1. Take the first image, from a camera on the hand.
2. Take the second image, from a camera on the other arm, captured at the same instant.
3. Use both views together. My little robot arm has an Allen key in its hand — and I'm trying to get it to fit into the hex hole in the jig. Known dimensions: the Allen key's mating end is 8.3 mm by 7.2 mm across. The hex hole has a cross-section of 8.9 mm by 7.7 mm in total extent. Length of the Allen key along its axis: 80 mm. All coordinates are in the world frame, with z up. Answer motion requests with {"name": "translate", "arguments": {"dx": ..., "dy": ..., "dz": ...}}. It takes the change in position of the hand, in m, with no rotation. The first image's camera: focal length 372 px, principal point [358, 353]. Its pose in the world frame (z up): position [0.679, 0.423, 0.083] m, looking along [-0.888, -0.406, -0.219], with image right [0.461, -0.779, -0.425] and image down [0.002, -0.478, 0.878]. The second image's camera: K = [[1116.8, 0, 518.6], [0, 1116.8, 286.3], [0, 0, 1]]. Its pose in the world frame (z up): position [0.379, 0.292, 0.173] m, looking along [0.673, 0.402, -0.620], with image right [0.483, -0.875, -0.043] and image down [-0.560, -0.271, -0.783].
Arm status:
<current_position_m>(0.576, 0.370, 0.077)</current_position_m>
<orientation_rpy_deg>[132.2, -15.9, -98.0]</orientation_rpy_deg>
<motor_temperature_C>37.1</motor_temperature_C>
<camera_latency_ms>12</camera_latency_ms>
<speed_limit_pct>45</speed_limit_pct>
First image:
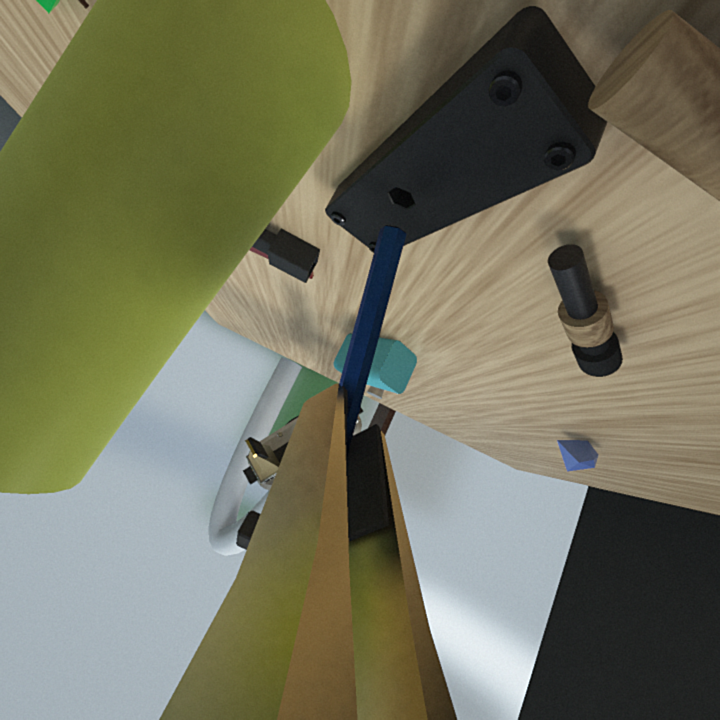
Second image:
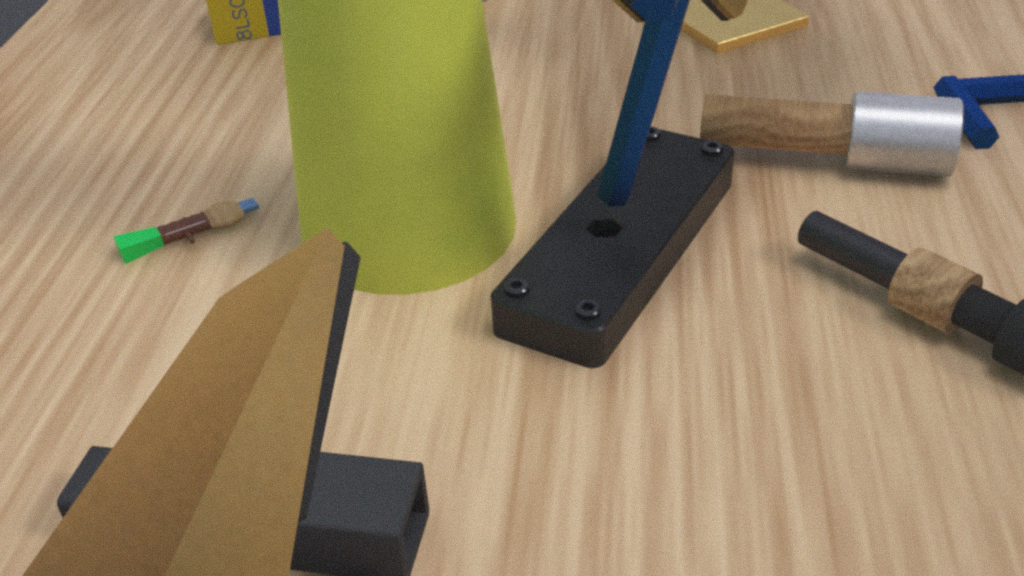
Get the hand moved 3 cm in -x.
{"name": "translate", "arguments": {"dx": -0.030, "dy": 0.000, "dz": 0.000}}
